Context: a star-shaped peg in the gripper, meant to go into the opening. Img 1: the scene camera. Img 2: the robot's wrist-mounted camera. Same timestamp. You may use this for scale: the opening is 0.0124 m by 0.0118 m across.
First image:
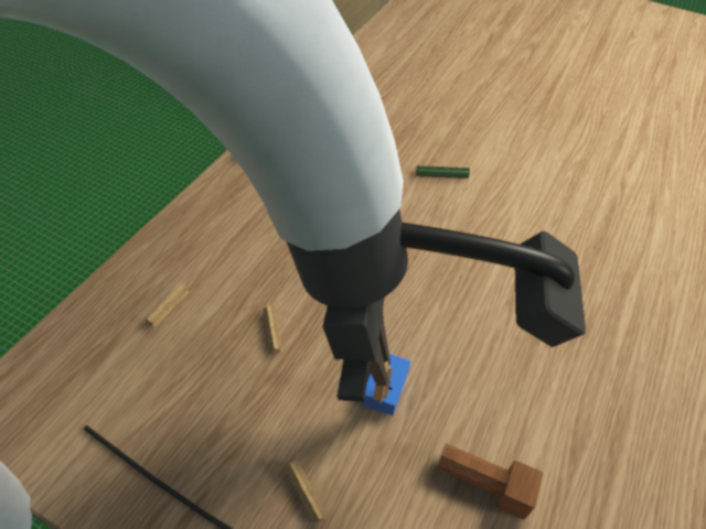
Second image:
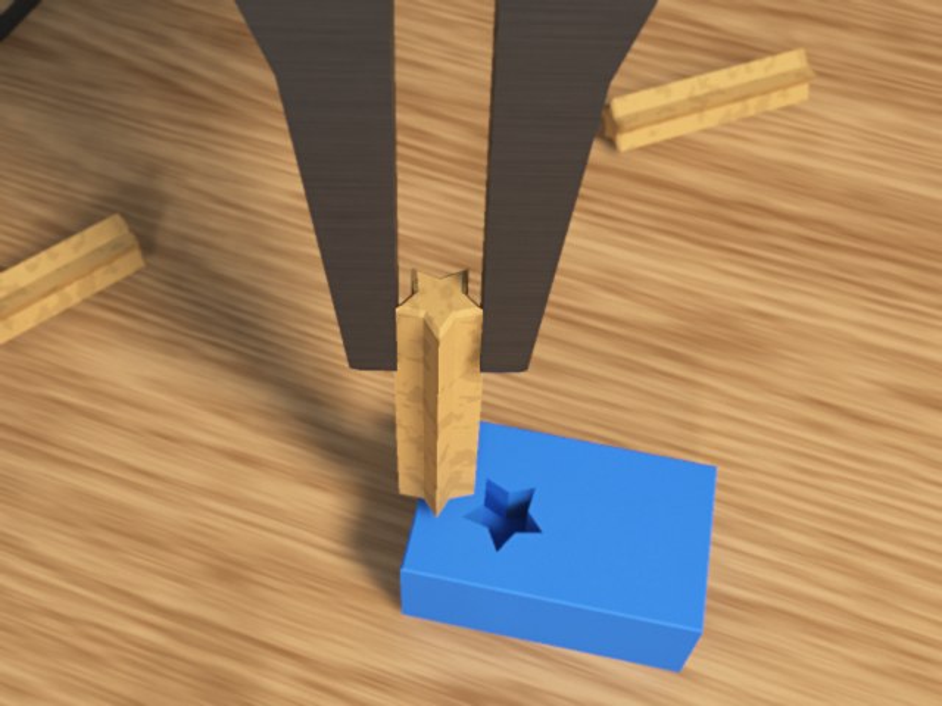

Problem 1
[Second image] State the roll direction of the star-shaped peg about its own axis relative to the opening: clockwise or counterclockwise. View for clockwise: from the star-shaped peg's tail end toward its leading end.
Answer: Counterclockwise

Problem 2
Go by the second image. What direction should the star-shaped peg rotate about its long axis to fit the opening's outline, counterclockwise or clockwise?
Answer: Clockwise

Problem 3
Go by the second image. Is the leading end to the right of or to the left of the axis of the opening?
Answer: Left

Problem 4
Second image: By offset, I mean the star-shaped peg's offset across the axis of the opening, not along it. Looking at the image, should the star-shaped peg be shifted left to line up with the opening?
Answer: No

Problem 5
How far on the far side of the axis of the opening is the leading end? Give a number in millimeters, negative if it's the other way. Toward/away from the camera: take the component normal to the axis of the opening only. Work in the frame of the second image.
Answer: 3

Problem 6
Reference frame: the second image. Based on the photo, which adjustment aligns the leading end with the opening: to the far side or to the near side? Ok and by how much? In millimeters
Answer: 3 mm to the near side
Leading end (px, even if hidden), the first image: [379, 396]
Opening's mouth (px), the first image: [385, 386]
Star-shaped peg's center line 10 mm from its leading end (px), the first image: [380, 390]
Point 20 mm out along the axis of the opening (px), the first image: [387, 374]
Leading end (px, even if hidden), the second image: [436, 484]
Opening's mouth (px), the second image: [504, 513]
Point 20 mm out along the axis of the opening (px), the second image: [513, 447]
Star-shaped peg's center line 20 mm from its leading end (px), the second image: [437, 416]
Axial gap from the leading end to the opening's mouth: 1 mm
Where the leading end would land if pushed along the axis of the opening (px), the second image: [436, 489]
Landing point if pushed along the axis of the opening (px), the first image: [379, 397]
